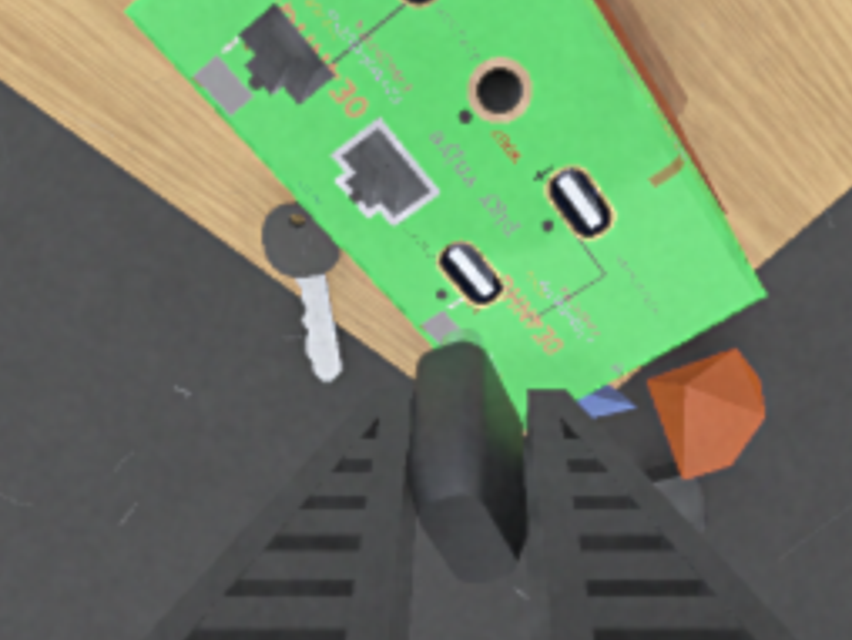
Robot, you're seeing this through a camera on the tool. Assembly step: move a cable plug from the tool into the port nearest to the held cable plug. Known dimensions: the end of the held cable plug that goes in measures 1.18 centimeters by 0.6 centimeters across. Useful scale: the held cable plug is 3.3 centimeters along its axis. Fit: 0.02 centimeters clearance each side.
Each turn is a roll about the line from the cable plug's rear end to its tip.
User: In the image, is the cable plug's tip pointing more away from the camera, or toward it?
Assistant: away

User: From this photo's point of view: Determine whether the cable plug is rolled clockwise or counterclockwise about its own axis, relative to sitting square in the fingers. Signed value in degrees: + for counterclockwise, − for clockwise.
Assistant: +23

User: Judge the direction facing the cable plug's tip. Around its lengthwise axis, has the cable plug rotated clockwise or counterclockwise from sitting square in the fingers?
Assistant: clockwise

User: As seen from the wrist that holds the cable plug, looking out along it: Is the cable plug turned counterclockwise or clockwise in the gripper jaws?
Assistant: counterclockwise

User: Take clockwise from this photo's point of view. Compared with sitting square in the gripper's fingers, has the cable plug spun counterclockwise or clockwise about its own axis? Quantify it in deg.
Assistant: counterclockwise, 23°
